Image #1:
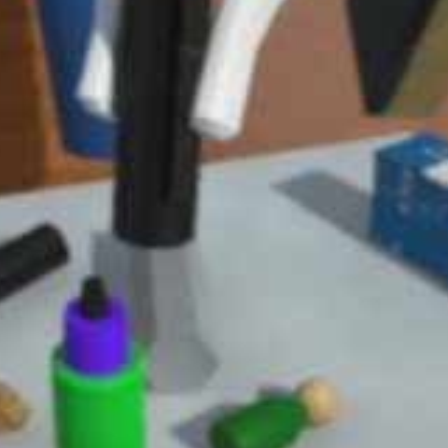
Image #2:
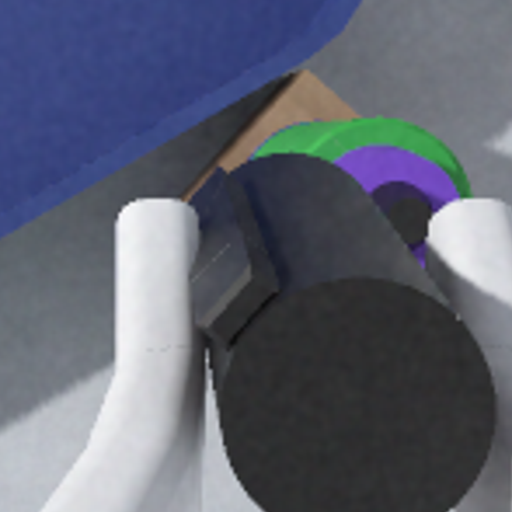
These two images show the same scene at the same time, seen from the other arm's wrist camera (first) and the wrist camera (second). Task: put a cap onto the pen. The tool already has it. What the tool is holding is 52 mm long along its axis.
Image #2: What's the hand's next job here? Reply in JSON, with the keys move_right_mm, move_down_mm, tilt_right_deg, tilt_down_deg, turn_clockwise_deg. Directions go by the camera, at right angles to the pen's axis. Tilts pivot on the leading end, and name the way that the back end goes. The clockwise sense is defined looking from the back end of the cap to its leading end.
{"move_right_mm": 12.7, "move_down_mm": -1.8, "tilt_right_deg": 2, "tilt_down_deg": -8, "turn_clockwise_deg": 0}
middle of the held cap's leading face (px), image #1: (153, 232)
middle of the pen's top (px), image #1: (92, 280)
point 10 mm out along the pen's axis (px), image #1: (90, 237)
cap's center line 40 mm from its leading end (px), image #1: (165, 31)
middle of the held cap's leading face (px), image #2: (287, 247)
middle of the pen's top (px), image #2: (410, 220)
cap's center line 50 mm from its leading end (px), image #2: (355, 406)
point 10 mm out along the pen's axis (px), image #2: (429, 225)
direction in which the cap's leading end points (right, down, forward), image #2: [0.00, -0.12, 0.99]
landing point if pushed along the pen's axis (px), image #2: (271, 240)
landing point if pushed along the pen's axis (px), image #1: (154, 289)
